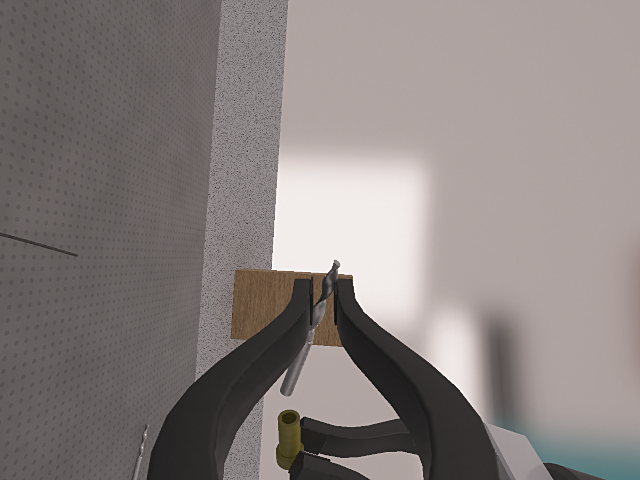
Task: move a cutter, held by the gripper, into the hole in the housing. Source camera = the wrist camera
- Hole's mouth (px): x=288, y=417
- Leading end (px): x=285, y=392
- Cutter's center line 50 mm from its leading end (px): x=324, y=295
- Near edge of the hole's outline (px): x=289, y=423
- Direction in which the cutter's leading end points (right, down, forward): [-0.33, 0.89, 0.32]
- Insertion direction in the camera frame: [0.00, 0.94, 0.34]
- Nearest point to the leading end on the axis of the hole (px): x=288, y=398
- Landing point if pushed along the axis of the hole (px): x=286, y=411

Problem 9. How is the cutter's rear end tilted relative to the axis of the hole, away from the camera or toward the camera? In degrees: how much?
Toward, 2°

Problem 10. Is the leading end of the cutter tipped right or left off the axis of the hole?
Left

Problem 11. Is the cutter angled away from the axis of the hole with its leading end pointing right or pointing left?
Left

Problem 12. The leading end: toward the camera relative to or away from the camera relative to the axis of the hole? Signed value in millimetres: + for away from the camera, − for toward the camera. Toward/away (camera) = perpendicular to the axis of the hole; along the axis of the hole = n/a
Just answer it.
3.9

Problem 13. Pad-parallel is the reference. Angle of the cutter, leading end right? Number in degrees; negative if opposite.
-19
